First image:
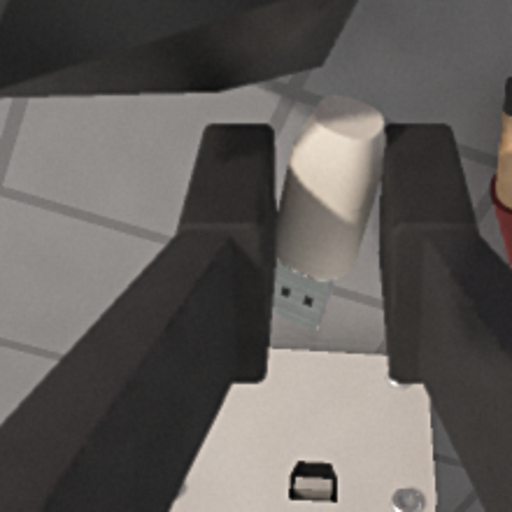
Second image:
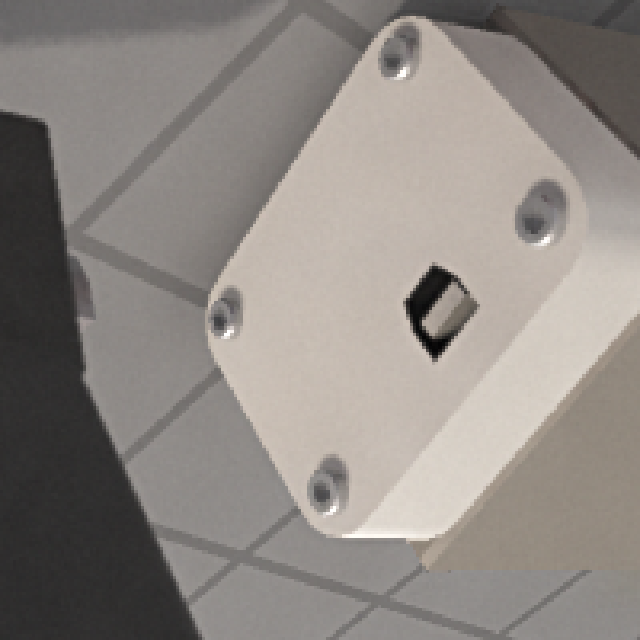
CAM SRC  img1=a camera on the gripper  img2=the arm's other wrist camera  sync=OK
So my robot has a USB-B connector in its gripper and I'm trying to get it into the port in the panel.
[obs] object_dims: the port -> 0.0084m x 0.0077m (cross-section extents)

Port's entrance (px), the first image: (313, 481)
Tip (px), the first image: (298, 306)
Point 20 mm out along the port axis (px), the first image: (322, 410)
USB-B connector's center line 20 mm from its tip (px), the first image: (324, 210)
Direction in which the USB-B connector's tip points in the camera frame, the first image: [-0.19, 0.76, 0.62]
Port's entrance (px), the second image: (437, 308)
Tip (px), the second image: (66, 303)
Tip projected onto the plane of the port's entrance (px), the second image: (401, 332)
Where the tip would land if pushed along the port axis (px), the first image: (283, 470)
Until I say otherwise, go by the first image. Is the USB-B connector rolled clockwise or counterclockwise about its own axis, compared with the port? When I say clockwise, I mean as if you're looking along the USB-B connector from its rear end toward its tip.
Clockwise
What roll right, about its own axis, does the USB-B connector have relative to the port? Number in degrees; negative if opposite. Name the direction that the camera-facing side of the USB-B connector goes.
-19
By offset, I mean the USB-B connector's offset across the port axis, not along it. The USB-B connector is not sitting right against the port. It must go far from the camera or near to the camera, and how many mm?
Near to the camera, by 1.4 mm.
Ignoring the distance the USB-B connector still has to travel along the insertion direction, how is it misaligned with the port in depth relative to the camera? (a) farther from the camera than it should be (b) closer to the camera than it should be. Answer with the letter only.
a
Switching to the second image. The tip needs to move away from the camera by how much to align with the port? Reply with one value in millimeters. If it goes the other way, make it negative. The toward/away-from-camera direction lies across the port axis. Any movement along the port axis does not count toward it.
-5.0
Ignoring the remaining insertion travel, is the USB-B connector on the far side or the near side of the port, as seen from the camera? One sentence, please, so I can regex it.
It is on the far side.
